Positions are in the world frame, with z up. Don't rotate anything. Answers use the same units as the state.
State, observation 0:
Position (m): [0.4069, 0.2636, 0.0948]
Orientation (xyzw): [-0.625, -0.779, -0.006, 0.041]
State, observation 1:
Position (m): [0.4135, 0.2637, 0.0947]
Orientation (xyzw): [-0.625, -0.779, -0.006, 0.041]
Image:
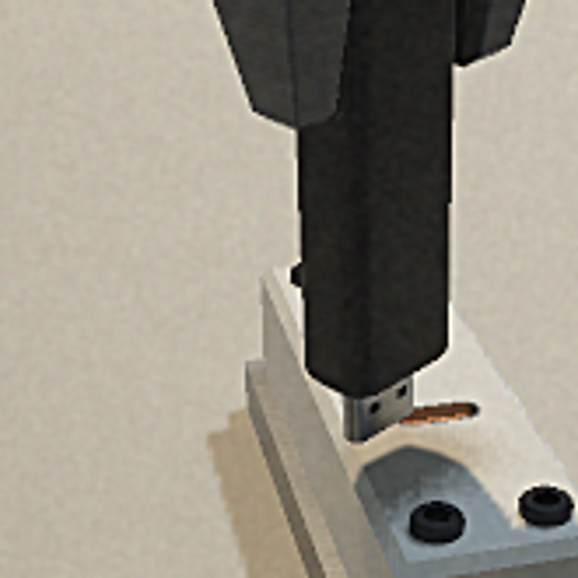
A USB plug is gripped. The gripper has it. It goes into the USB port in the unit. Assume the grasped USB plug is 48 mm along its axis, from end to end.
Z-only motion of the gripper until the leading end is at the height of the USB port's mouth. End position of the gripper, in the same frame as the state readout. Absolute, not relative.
[0.4135, 0.2637, 0.0914]

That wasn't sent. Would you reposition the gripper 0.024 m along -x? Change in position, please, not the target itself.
[-0.0240, 0.0000, 0.0000]

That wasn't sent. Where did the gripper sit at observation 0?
[0.4069, 0.2636, 0.0948]
